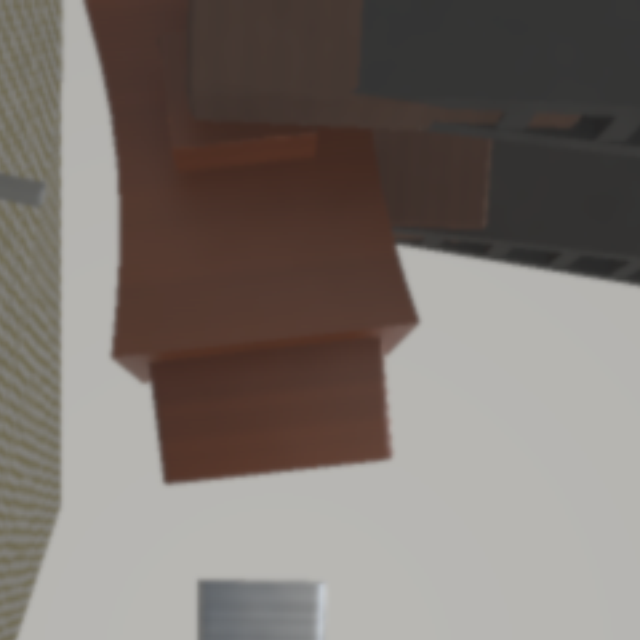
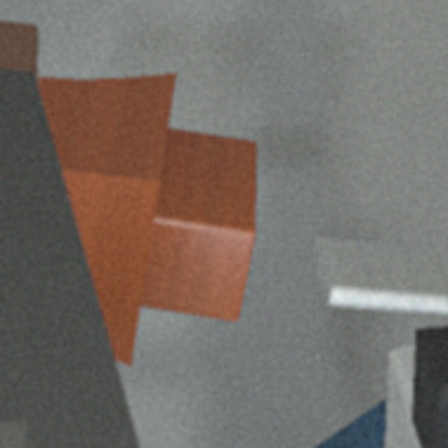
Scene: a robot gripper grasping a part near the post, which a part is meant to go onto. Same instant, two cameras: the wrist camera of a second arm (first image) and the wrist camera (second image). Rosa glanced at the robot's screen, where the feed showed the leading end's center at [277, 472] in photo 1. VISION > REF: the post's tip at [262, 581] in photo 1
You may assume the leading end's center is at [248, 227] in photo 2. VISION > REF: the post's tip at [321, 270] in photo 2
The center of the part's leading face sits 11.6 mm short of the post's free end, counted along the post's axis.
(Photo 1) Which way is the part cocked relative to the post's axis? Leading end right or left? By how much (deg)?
7 deg right

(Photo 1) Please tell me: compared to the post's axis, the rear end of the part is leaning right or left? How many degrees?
7 deg left

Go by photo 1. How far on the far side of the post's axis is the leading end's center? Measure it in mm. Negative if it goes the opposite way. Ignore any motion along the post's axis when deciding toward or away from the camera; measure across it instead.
6.7

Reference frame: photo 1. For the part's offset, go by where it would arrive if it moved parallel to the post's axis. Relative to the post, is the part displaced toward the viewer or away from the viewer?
Away from the viewer

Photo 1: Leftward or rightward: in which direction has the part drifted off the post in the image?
Rightward
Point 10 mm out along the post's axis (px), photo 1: [264, 487]
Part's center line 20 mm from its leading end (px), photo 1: [257, 287]
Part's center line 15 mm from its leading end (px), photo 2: [138, 210]
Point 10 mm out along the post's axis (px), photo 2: [250, 264]
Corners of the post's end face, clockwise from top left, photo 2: [315, 232], [332, 289], [327, 310], [311, 252]
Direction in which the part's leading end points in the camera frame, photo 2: [0.99, 0.15, -0.01]
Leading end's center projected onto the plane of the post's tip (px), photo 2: [332, 235]
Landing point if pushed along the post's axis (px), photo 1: [275, 576]

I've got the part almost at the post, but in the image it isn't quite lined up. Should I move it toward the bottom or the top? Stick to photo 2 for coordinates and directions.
bottom

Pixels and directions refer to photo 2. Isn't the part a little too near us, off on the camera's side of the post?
Yes

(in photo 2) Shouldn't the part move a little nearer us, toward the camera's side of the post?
No
